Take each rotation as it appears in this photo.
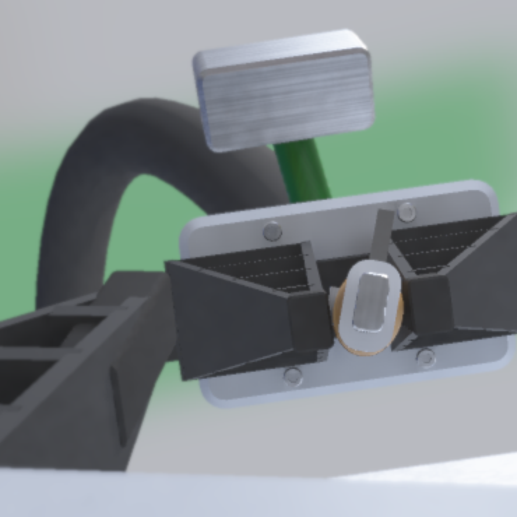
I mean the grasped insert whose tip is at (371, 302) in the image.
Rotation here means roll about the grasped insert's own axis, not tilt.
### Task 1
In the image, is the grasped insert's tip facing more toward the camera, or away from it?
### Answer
Toward

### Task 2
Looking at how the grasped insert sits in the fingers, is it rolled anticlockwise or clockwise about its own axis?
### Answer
Clockwise

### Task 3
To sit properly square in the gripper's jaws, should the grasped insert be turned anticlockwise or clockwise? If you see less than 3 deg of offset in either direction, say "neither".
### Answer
Anticlockwise
